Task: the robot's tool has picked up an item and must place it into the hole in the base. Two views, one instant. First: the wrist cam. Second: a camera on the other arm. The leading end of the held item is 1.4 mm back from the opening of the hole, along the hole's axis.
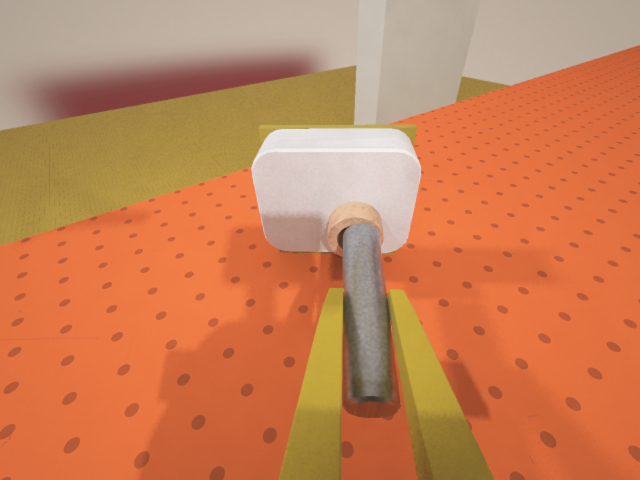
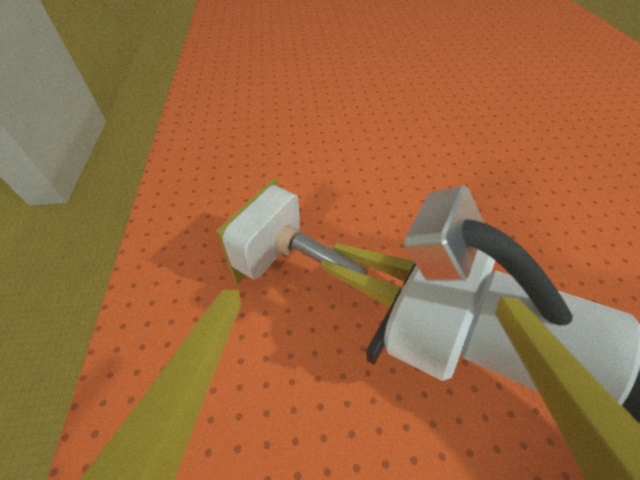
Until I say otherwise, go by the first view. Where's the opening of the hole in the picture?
(355, 239)
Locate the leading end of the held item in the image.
(360, 235)
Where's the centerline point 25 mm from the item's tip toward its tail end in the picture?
(363, 281)
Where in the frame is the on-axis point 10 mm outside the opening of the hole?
(355, 254)
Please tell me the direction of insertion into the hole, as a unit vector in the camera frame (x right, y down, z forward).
[0.06, -0.65, 0.76]
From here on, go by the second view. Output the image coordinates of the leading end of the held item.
(296, 239)
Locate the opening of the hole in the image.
(293, 242)
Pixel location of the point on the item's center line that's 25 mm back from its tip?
(319, 252)
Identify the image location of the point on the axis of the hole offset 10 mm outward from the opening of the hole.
(302, 247)
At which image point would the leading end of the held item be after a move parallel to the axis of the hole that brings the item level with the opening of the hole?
(294, 238)
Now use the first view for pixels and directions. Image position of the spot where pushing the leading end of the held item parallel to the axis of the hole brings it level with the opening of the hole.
(360, 233)
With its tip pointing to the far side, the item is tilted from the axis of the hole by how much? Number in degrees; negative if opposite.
-3
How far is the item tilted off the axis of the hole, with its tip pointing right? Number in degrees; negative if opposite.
0
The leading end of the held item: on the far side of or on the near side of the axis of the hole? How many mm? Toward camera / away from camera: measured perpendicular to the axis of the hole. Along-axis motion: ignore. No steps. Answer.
3.3 mm to the near side
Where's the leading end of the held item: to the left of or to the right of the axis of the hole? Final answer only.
Right
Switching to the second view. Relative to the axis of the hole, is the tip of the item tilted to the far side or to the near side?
Near side
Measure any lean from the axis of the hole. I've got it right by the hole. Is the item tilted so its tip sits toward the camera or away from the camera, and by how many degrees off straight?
Tip toward the camera, 3°
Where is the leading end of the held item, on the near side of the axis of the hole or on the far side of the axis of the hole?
Near side
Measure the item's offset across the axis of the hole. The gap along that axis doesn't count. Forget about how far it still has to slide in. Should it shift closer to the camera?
No
